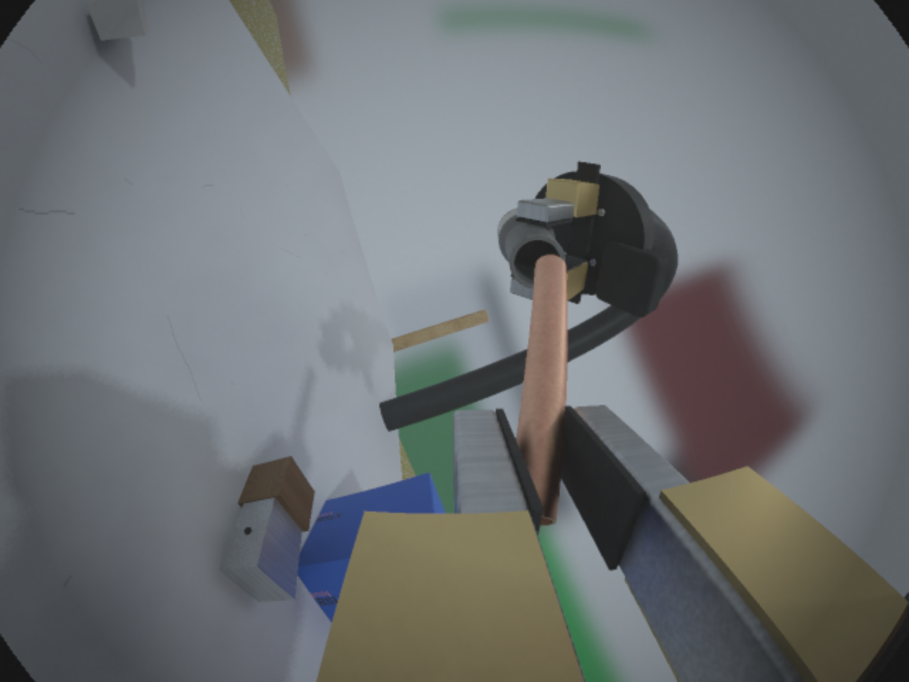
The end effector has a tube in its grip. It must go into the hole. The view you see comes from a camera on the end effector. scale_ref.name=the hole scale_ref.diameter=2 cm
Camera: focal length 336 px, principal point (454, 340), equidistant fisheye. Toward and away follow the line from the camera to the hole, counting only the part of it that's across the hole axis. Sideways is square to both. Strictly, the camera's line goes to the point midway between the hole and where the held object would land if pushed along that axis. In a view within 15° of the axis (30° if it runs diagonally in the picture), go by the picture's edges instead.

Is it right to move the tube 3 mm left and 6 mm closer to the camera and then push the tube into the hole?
No. That move goes the wrong way. Tilt the tube's back end 16.9° right and 11.6° closer to the camera, pivoting on its leading end. Shift the tube 3 mm left and 6 mm farther from the camera. Then push it straight in.
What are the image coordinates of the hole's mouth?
(537, 262)
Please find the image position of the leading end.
(550, 267)
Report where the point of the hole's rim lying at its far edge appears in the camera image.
(547, 282)
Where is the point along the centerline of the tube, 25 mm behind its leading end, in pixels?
(549, 320)
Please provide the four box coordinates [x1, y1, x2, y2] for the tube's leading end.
[535, 254, 566, 280]
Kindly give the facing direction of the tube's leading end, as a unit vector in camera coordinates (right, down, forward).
[0.22, -0.74, 0.64]
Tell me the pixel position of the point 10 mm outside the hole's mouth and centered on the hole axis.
(541, 270)
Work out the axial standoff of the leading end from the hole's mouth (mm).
30
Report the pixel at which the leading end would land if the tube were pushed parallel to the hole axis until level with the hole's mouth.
(537, 246)
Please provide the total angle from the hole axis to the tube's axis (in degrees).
20.4
